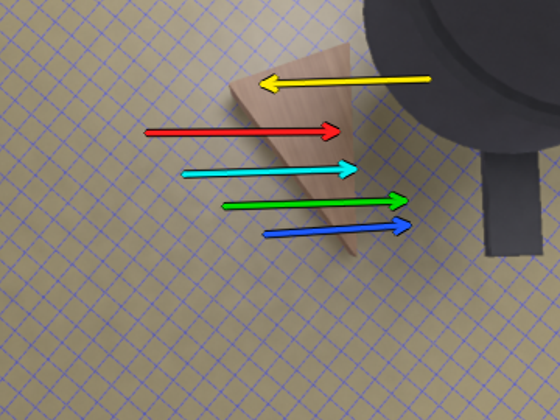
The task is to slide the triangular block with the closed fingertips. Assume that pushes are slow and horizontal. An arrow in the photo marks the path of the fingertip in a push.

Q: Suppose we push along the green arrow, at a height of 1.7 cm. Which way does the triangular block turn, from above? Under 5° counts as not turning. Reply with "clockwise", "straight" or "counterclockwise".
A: counterclockwise

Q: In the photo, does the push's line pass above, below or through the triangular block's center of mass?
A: Below it

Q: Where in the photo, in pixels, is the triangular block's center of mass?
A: (309, 131)

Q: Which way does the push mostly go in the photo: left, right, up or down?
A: right
